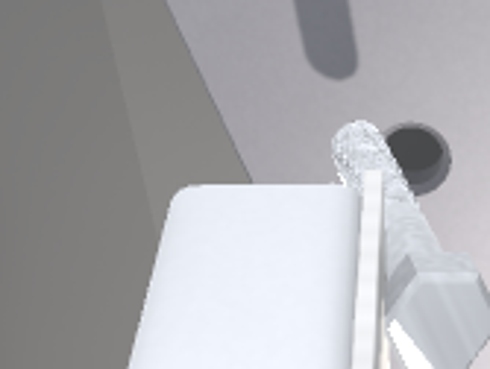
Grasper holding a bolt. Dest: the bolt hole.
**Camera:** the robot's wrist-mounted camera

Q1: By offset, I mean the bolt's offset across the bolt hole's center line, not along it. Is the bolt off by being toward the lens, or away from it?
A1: Toward the lens, 3.4 mm.

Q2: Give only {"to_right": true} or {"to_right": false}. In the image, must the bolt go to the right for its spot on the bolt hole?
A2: {"to_right": true}

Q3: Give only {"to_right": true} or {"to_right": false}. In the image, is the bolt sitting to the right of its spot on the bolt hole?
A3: {"to_right": false}

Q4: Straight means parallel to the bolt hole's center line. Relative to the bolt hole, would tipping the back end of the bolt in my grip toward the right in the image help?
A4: No
